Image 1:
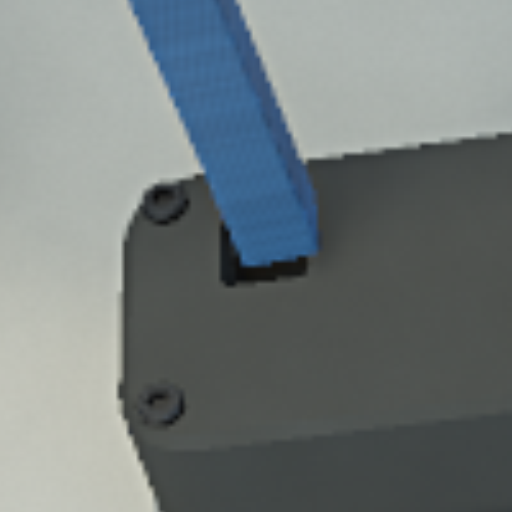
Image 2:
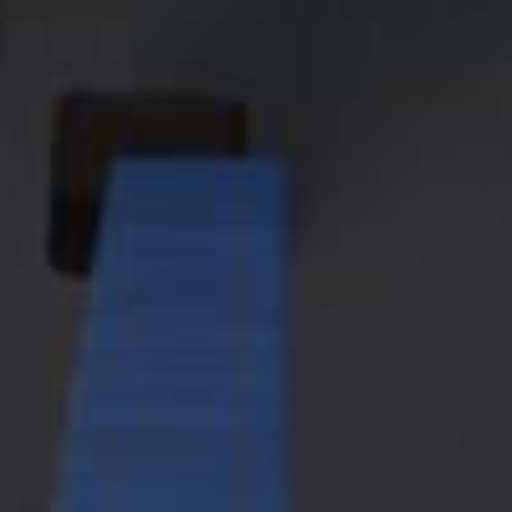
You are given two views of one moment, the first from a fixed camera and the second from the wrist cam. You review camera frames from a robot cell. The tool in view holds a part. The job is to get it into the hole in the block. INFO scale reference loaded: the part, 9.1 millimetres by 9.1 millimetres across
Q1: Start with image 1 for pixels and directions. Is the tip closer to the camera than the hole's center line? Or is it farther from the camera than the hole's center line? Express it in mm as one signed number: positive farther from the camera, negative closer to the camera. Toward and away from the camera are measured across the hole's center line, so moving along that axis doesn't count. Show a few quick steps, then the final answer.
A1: Image 1: tip at (279, 228), hole at (264, 246)
Image 2: tip at (198, 242), hole at (147, 187)
Let g be the gap along the axis, d the offset away from image 1's camera, and s the offset to the right in image 1
s ≈ 2.3 mm
In image 1 it looks 1.5 mm out along the axis: 0.65 g + 0.76 d = 1.5
In image 2 it looks 2.9 mm out along the axis: 0.23 g - 0.96 d - 0.15 s = 2.9
Solving: g = 4.9 mm, d = -2.2 mm
Final answer: -2.2
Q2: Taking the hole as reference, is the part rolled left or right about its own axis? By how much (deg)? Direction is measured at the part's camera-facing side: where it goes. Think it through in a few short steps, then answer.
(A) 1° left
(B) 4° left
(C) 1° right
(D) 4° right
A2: Across its tip, its midline runs from (241, 236) to (317, 220)
Matched to the hole, that would run from (241, 234) to (317, 222)
So it's rolled about 4° right
Final answer: D
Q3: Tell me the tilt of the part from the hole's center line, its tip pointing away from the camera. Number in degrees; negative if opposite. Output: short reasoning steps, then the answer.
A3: Tip at (279, 228)
30 mm back along its center line: (213, 70)
If it were straight, that would be at (223, 57)
The difference has a component of 8.6 px closer to the camera
At about 6.69 px/mm, that's 8.6 / 6.69 = 1.3 mm
Its rear end leans asin(1.3 / 30) = 2° that way, so its tip points farther from the camera
Final answer: 2
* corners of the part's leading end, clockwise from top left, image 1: (238, 205), (314, 189), (320, 252), (243, 268)
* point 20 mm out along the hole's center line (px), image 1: (228, 136)
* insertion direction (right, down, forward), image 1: [0.20, 0.57, 0.80]
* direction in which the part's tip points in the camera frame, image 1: [0.24, 0.52, 0.82]
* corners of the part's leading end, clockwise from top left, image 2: (111, 157), (286, 158), (284, 325), (111, 324)
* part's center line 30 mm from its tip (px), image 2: (182, 438)
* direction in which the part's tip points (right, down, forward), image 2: [0.03, -0.25, 0.97]
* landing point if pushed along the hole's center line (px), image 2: (196, 220)
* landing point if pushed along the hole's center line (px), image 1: (287, 254)
